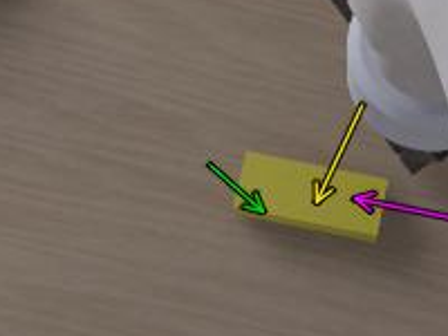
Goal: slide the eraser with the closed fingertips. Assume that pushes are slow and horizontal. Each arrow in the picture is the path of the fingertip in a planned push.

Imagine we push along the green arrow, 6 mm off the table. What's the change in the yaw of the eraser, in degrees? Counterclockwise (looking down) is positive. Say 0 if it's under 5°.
21
